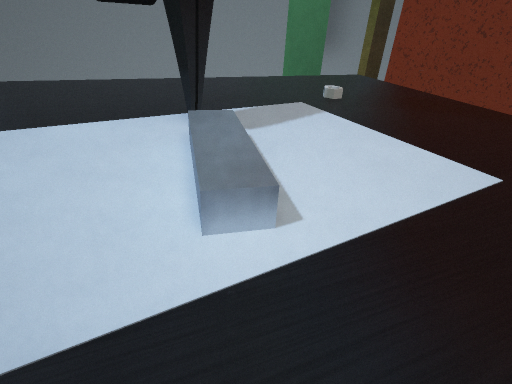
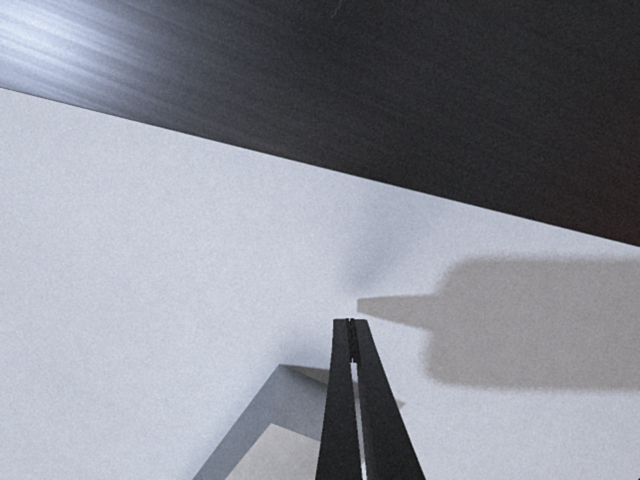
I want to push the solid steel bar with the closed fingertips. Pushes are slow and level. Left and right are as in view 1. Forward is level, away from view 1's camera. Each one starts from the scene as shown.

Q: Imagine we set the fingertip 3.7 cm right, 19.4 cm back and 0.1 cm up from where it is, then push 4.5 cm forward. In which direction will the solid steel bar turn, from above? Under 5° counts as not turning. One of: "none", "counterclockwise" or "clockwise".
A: none

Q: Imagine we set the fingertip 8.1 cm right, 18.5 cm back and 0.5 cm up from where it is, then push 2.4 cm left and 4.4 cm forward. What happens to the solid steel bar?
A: It slides along with almost no turn.

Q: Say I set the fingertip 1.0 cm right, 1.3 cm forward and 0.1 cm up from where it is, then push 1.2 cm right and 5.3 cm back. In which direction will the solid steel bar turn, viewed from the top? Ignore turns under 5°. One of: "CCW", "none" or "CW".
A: none

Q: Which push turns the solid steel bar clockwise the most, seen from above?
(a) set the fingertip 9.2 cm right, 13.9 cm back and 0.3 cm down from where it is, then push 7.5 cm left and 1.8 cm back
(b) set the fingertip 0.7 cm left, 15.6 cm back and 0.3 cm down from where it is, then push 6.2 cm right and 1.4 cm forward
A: (a)

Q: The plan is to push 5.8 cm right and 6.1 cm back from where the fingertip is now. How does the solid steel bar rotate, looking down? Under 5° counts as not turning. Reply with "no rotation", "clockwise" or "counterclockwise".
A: clockwise

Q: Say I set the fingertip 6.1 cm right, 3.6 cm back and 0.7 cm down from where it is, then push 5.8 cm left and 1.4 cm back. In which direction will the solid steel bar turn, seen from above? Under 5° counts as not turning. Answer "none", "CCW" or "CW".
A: CCW

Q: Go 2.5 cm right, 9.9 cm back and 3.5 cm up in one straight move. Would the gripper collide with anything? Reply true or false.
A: true

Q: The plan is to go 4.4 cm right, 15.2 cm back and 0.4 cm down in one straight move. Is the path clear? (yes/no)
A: no

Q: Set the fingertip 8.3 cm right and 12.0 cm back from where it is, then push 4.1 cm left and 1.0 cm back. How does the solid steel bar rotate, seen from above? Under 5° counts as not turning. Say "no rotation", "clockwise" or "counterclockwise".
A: clockwise

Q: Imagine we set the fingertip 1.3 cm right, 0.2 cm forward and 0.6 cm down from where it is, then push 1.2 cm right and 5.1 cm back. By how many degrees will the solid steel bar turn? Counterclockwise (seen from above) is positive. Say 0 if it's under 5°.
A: 0

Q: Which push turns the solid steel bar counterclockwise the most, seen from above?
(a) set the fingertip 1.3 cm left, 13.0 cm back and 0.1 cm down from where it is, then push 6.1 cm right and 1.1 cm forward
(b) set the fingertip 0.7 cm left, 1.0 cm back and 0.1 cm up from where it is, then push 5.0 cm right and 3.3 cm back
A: (a)

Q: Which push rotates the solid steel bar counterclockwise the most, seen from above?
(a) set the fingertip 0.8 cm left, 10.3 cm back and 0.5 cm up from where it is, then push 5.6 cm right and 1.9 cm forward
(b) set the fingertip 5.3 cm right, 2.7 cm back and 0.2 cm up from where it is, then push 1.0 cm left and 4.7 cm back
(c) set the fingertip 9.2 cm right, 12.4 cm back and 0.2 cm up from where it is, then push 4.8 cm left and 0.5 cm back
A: (b)
